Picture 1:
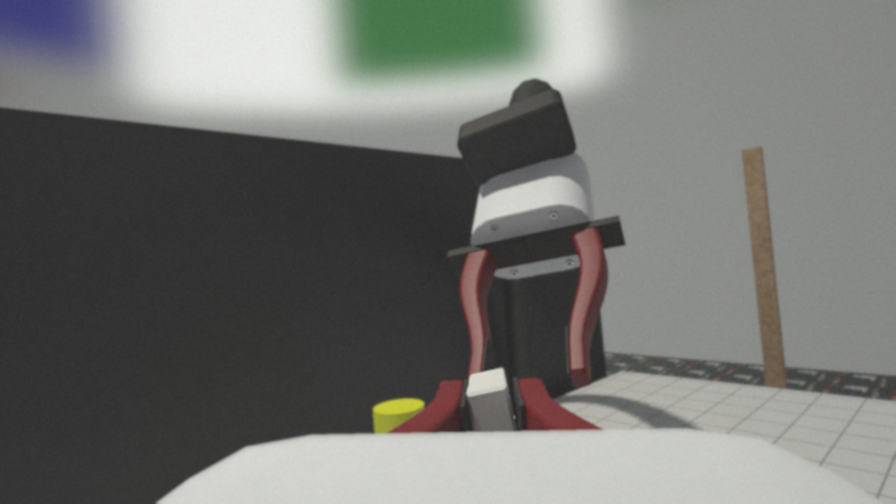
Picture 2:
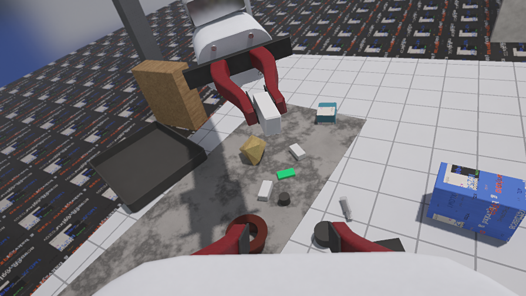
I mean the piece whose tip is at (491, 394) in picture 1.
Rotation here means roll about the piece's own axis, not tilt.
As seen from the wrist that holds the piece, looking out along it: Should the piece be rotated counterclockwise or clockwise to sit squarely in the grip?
clockwise
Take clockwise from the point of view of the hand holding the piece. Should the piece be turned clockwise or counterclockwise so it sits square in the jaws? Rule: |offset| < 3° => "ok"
clockwise
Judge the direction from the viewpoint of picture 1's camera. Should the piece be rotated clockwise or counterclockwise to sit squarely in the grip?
clockwise
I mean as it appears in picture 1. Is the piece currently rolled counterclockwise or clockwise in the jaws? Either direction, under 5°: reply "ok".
counterclockwise
